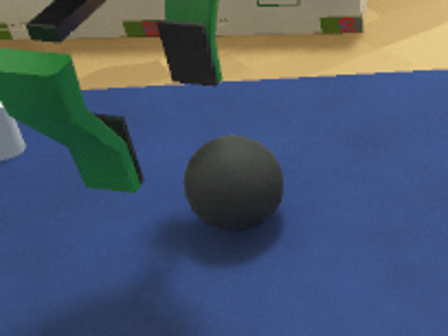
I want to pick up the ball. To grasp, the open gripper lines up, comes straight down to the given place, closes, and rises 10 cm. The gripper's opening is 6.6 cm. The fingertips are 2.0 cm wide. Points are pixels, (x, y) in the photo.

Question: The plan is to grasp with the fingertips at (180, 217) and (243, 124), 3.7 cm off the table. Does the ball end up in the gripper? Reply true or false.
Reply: false
